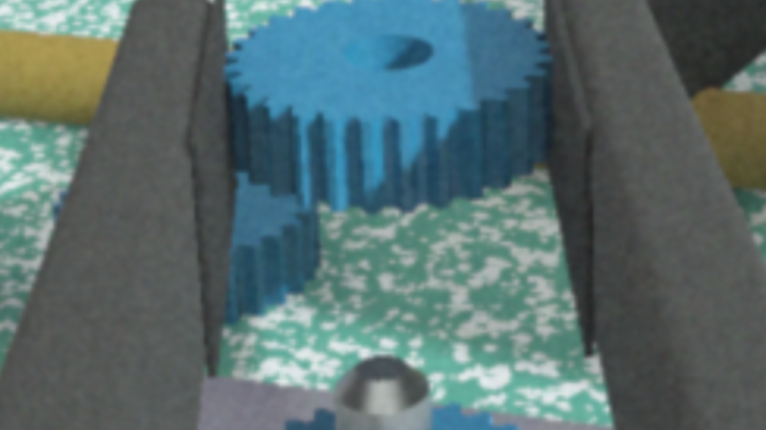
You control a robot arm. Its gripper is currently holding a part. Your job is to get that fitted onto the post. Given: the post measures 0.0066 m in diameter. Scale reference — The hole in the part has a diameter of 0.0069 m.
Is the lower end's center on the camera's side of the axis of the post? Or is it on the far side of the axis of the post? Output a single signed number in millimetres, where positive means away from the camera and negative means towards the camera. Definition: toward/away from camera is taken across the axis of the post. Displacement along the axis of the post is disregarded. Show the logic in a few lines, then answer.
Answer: Lower end at [392, 139], post at [381, 368]
Gap along the axis ≈ 8.1 mm
Pushed straight on, it lands at [396, 235]
Its miss has a component of 131.2 px away from the camera
Scale that way ≈ 6.94 px/mm
Offset = 131.2 / 6.94 = 18.9 mm
So: 18.9
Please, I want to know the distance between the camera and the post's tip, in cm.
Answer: 15.2 cm
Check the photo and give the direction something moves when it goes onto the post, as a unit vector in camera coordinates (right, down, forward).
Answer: [0.04, 0.96, 0.29]
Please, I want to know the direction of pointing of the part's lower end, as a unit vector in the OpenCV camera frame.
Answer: [0.03, 0.96, 0.29]
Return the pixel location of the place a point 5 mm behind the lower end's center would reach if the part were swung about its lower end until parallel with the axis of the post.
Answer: [389, 78]
